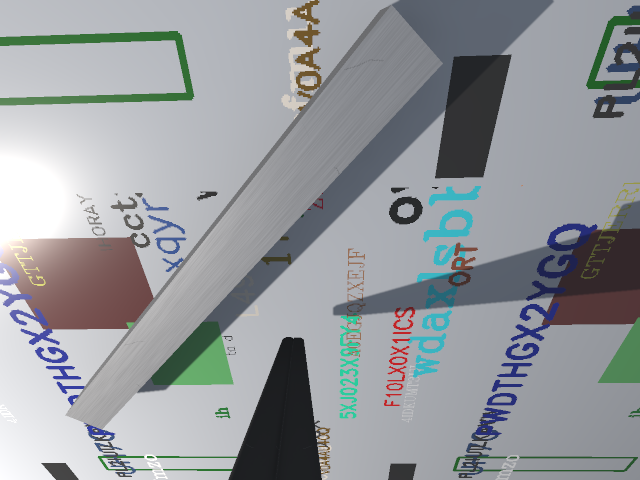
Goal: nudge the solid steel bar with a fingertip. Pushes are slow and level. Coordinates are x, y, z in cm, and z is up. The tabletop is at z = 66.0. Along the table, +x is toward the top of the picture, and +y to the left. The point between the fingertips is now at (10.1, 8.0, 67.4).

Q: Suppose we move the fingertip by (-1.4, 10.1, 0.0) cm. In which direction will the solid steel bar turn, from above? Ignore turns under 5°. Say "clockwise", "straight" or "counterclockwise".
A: clockwise

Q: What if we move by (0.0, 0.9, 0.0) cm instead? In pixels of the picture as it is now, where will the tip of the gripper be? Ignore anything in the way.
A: (274, 341)
